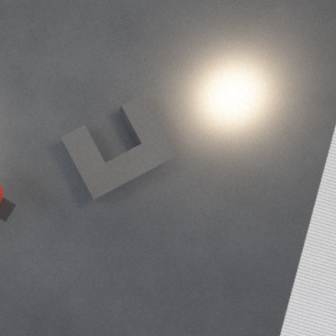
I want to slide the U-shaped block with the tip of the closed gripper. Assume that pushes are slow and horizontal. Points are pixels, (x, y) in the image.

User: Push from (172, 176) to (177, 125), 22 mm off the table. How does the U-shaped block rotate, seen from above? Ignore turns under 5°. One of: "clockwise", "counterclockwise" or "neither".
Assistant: counterclockwise
